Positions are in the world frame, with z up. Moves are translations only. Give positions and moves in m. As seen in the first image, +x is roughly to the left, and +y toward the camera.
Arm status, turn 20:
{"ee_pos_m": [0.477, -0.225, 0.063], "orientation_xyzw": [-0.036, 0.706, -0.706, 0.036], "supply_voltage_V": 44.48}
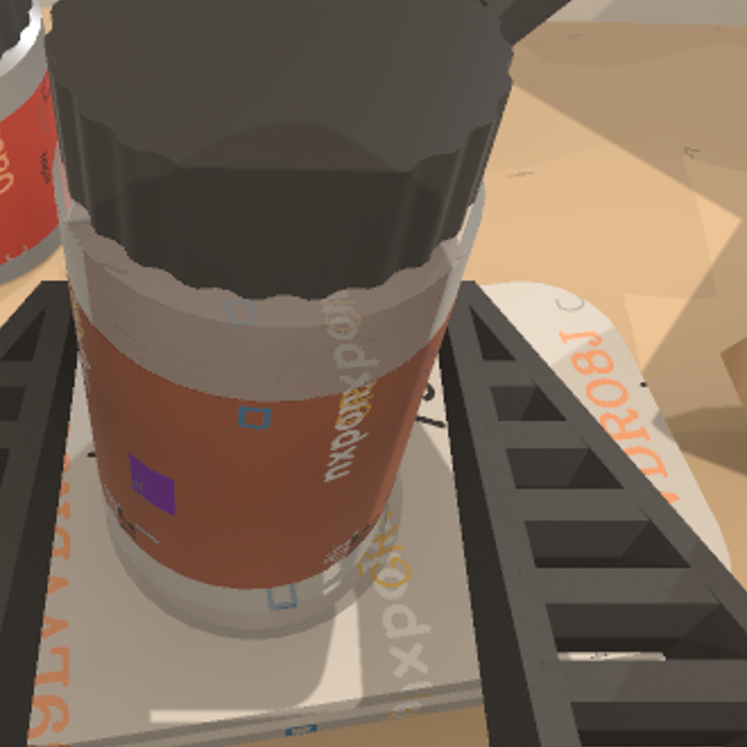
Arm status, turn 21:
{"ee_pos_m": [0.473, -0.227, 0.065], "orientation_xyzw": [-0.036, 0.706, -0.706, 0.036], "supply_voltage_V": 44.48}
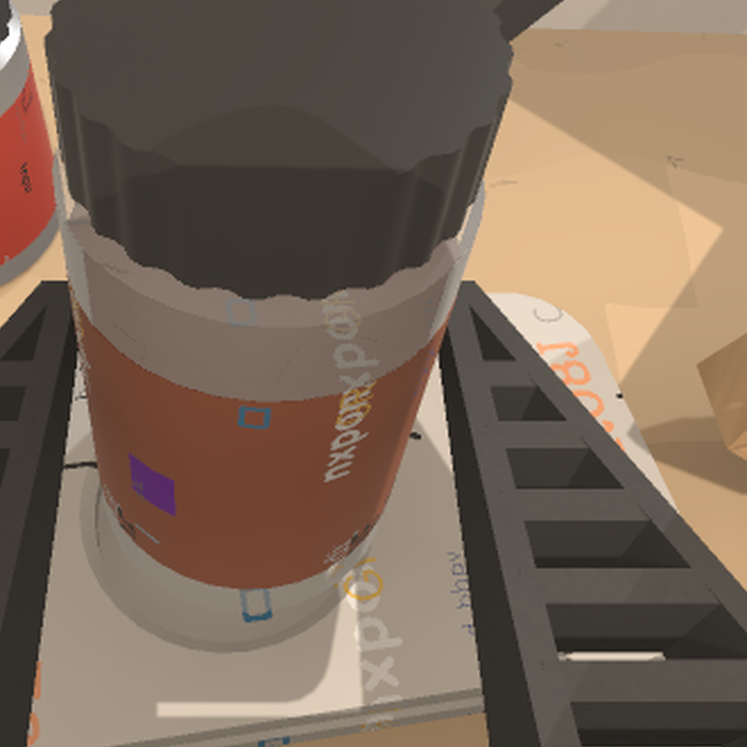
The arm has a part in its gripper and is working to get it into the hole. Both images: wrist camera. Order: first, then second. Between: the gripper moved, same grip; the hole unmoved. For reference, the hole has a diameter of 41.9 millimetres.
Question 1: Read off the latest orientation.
[-0.036, 0.706, -0.706, 0.036]
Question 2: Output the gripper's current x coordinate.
0.473
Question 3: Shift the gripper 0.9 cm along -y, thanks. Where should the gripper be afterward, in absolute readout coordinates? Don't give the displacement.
[0.473, -0.236, 0.065]
